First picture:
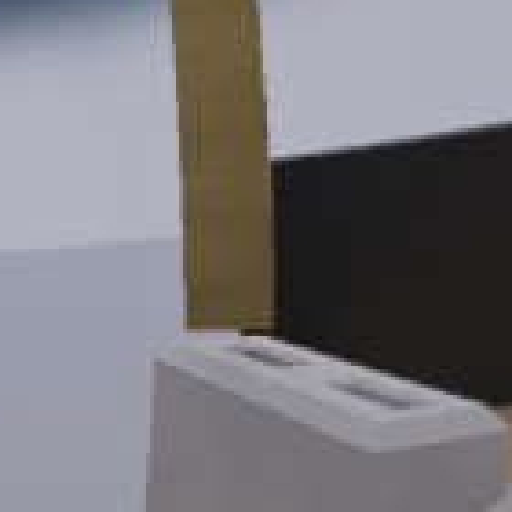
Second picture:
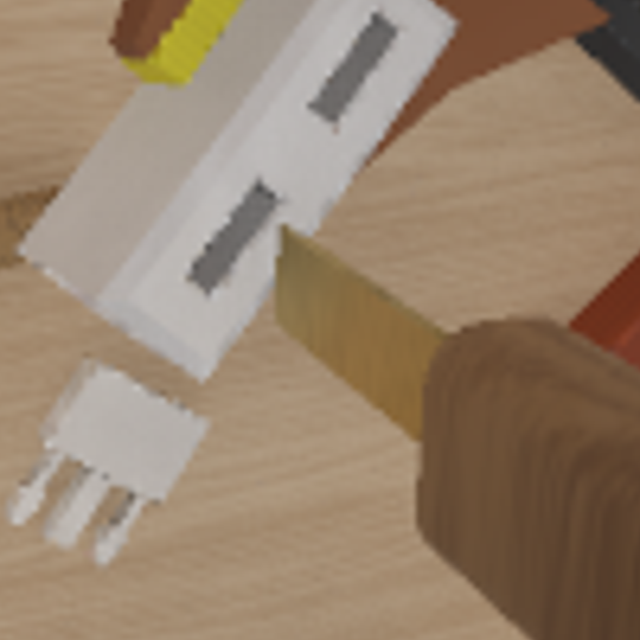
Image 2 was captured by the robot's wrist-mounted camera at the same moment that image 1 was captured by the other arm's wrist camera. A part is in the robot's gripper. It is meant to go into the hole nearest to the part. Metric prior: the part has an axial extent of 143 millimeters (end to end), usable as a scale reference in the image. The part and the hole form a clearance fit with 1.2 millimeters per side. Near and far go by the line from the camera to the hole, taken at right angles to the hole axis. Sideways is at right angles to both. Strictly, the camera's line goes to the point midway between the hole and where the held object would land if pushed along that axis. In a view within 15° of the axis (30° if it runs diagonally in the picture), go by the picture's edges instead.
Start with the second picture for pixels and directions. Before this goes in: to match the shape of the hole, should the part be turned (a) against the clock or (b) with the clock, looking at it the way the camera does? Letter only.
b

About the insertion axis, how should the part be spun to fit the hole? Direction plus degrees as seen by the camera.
CW 40°

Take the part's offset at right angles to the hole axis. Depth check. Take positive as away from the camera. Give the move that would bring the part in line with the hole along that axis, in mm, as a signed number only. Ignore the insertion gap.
-5

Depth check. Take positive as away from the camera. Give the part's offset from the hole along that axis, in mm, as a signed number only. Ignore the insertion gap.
+5

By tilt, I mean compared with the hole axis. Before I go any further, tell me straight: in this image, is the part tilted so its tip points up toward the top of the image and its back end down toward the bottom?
Yes

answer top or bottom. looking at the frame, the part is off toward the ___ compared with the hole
bottom

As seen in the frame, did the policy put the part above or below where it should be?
Below
